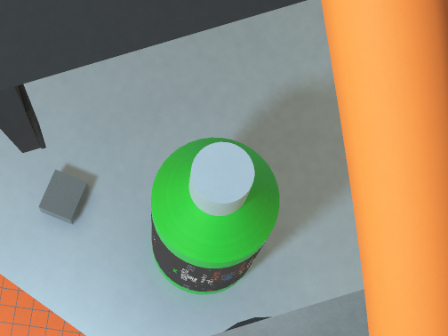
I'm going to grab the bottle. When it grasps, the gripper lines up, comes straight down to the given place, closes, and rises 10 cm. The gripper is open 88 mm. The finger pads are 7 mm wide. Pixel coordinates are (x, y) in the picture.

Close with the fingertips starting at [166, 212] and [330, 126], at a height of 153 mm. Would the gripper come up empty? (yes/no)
no
